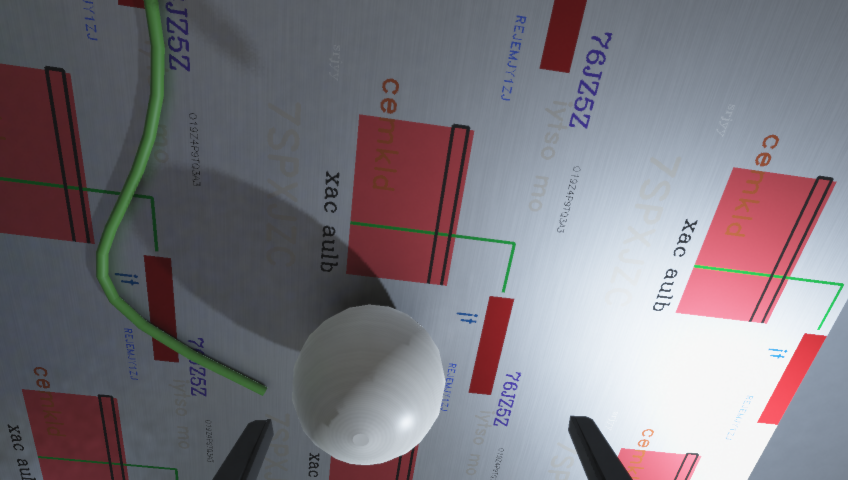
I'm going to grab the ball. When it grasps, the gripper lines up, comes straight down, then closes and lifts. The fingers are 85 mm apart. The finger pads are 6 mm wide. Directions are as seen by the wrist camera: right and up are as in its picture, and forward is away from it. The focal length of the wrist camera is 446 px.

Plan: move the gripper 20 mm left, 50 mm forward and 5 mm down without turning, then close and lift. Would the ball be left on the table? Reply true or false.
false

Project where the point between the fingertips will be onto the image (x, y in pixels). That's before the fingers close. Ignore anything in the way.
[371, 385]

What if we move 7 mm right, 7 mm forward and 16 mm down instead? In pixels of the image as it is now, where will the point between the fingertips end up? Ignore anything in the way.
[444, 468]

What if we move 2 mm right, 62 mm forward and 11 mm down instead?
[426, 390]

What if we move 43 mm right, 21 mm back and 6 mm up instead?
[601, 436]

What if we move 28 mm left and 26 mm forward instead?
[339, 393]
